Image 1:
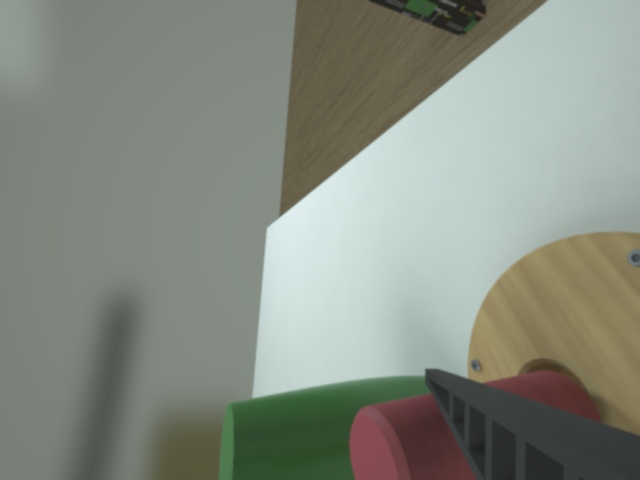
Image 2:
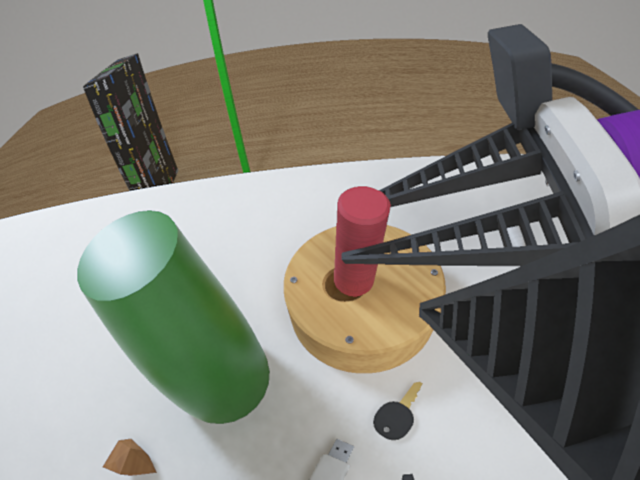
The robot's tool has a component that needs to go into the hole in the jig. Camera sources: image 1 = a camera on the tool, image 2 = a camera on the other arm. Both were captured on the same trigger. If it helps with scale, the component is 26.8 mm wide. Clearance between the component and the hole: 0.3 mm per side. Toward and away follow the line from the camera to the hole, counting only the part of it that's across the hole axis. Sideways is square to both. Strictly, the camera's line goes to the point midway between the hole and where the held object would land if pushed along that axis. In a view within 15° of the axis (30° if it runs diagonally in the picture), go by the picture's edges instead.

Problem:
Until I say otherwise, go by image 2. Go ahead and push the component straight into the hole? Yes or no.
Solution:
No. Tilt the component's rear end 4.0 degrees left and 5.7 degrees away from the camera, pivoting on its leading end. Move the component 6 mm left. Then push it straight in.
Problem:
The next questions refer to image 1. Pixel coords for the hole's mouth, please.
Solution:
(551, 403)
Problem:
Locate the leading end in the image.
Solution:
(560, 411)
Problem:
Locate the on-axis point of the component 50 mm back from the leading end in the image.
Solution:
(446, 444)
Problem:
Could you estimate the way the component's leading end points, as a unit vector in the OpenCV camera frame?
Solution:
[0.91, 0.02, 0.40]
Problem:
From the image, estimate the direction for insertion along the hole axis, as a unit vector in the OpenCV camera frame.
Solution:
[0.94, 0.11, 0.33]
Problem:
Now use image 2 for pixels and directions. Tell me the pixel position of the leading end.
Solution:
(353, 280)
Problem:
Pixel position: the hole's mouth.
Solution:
(344, 283)
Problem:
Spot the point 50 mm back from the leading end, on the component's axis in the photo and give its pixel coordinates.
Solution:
(360, 233)
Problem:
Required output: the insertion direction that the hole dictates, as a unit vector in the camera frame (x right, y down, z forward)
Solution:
[0.08, 0.69, 0.72]
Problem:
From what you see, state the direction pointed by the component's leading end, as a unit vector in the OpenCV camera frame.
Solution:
[0.01, 0.61, 0.79]
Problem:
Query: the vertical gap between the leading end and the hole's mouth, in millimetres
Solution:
4 mm
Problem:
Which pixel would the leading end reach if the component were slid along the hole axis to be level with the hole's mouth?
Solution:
(353, 283)
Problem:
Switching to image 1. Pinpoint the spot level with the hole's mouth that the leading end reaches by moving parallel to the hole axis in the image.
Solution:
(568, 411)
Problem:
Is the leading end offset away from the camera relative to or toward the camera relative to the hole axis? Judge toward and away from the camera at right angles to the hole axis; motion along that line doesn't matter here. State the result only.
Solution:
toward
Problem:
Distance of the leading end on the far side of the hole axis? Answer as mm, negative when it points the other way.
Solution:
-5
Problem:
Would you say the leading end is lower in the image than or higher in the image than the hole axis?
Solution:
lower
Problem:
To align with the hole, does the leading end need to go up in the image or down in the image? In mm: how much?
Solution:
up, 3 mm
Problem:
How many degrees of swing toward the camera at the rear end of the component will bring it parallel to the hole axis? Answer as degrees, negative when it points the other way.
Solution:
-1.2
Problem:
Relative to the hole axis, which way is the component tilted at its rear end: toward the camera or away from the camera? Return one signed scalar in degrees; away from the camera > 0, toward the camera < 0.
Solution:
-1.2
